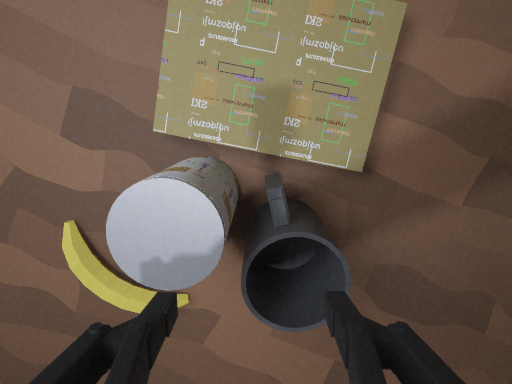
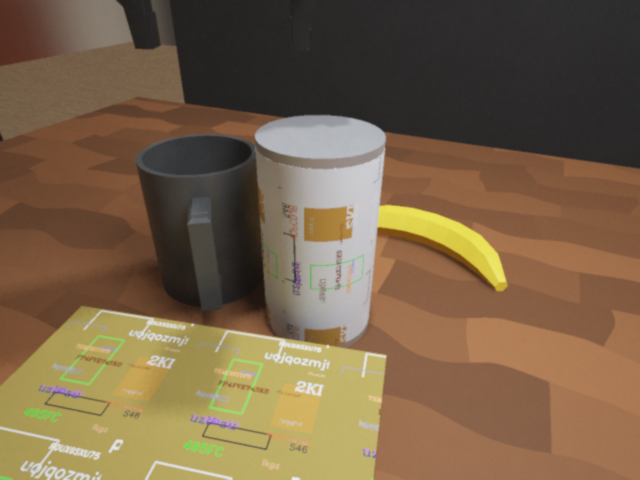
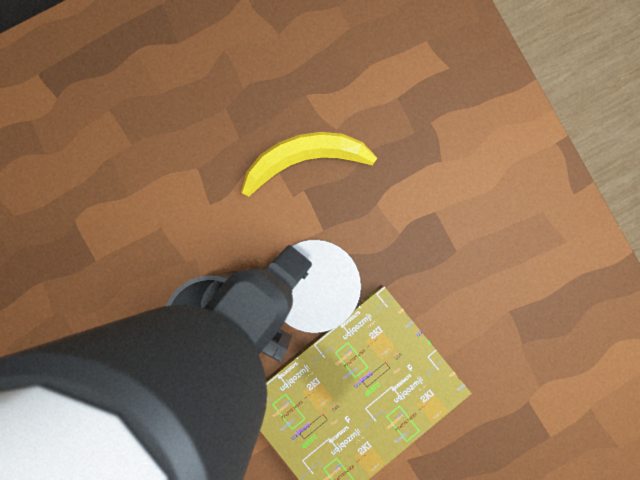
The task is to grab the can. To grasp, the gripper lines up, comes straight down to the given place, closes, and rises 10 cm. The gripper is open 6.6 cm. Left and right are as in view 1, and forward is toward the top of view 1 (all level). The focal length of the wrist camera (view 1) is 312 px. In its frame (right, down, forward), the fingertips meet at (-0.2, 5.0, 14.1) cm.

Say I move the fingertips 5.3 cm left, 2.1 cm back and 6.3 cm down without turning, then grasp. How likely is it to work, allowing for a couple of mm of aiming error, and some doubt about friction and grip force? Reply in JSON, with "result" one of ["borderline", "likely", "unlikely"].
{"result": "unlikely"}

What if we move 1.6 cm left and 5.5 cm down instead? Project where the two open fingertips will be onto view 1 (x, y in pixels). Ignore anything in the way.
(174, 253) and (280, 252)

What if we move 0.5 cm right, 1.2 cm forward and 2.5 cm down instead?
(199, 256) and (326, 255)
